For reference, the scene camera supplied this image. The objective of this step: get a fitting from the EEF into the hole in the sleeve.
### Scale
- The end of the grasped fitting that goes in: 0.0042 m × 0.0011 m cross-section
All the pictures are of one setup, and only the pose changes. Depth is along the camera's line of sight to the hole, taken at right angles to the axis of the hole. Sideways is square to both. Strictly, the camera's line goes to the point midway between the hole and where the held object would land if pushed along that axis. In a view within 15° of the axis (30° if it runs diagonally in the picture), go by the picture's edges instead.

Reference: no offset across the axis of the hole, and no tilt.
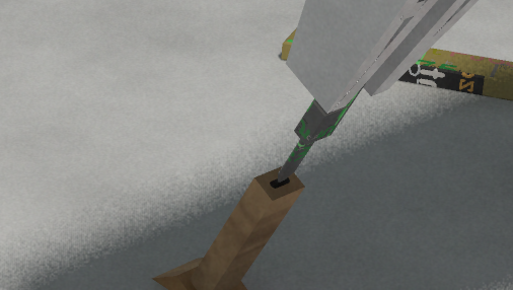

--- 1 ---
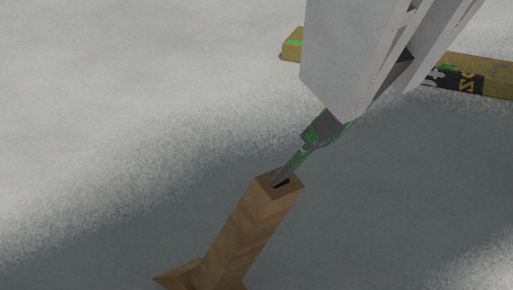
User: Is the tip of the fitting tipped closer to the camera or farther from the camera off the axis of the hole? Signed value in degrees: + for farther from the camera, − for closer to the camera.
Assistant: -6
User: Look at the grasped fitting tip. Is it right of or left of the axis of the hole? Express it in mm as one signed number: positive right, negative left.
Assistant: -0.8
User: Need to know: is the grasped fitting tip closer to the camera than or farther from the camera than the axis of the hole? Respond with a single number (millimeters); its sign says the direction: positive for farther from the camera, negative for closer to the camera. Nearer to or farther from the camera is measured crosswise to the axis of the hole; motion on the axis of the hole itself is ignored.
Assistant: -3.7

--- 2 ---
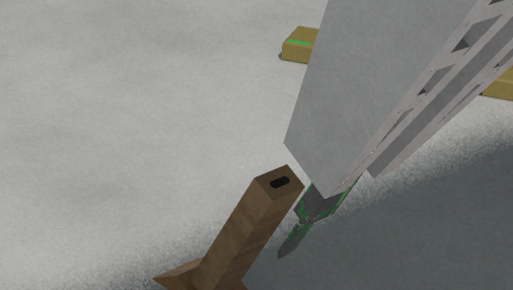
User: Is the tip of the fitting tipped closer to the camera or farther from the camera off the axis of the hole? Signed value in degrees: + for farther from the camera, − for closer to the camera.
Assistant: +2
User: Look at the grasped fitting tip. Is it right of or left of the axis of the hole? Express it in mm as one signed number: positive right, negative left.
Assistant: +7.7
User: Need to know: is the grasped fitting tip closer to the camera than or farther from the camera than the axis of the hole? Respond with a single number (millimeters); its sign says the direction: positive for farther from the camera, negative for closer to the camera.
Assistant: -15.3

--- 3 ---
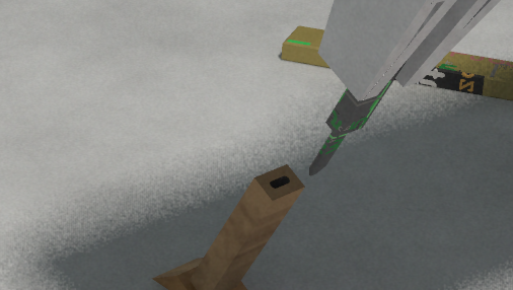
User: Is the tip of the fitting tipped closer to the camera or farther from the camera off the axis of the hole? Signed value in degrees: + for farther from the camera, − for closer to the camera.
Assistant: -1
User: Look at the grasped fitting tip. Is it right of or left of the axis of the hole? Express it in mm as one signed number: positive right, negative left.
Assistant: +4.2
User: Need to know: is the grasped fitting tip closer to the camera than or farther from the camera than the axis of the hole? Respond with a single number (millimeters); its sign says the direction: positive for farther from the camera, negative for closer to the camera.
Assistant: +3.4

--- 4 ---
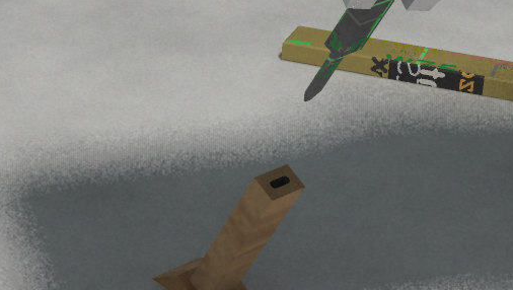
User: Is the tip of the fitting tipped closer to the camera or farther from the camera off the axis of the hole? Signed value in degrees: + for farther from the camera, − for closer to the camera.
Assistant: -1
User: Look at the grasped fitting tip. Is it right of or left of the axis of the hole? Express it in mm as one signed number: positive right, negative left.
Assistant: -3.9
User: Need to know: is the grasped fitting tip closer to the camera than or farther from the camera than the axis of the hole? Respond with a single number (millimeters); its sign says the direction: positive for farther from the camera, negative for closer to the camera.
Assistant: +2.3

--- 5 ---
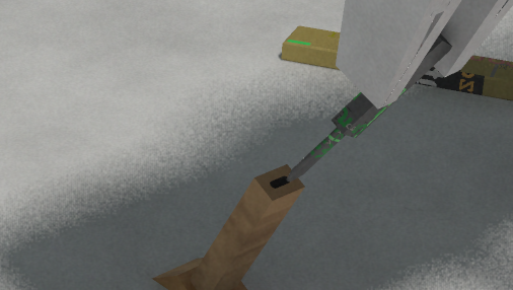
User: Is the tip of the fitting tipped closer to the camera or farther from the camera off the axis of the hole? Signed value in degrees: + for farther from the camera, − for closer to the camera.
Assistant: -29
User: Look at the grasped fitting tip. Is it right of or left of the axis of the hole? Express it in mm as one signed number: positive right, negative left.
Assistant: +1.1
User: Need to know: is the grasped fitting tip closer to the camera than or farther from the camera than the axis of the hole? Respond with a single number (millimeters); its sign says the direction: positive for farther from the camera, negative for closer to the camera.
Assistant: -0.5

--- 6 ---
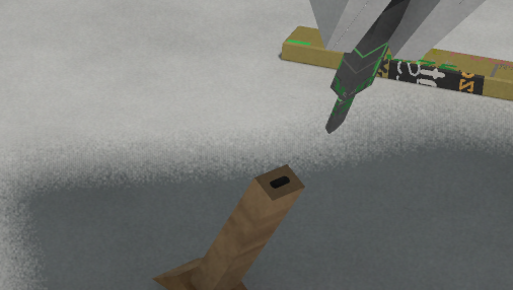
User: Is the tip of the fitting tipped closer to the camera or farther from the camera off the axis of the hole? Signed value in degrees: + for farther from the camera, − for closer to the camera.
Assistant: +13
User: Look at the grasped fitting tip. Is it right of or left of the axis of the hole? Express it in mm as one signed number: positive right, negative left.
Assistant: +2.6
